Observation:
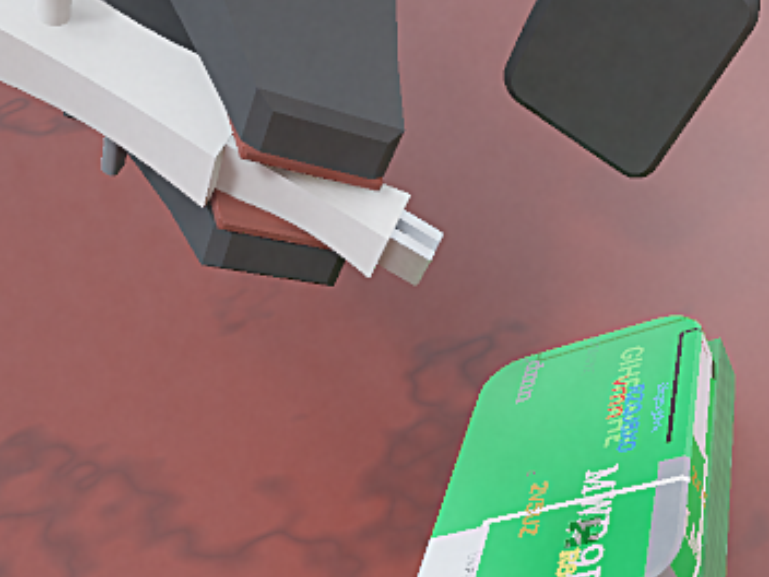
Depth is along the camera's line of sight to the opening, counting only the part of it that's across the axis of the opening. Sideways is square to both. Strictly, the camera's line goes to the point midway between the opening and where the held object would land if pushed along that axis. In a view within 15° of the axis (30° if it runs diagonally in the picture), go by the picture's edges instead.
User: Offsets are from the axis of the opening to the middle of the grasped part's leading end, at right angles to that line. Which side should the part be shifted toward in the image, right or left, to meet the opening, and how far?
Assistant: Left, 1.4 mm

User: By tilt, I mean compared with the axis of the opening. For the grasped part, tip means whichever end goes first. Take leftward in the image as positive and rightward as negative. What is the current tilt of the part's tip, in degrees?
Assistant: -30°

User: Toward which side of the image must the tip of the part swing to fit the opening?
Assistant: Left

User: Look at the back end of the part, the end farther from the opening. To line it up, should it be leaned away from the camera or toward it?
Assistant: Toward it

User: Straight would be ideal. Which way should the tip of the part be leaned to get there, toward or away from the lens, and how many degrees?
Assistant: Away from the lens, 18°

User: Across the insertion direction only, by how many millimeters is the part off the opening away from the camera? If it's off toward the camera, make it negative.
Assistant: +2.8 mm

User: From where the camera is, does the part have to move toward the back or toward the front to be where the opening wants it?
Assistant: front
